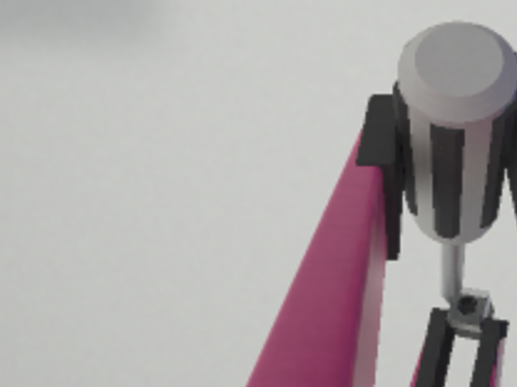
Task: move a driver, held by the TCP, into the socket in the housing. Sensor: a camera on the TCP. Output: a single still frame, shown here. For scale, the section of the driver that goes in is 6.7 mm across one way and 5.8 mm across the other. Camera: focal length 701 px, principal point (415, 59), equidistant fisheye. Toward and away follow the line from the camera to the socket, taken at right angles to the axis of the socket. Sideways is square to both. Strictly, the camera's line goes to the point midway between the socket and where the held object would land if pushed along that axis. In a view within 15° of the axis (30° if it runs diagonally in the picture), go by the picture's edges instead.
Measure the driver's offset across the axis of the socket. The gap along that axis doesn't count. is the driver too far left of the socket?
yes

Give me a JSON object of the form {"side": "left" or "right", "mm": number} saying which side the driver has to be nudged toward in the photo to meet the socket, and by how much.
{"side": "right", "mm": 3.3}

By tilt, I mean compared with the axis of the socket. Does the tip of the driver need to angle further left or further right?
Further right

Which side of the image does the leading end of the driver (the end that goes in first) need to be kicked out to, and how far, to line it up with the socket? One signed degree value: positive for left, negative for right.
-8°

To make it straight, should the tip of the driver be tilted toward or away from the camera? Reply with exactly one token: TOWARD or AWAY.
TOWARD

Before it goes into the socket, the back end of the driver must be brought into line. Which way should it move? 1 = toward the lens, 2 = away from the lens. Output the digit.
2

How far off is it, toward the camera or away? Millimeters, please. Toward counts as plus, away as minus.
-5.2 mm

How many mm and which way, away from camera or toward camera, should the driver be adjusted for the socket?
5.2 mm toward the camera.
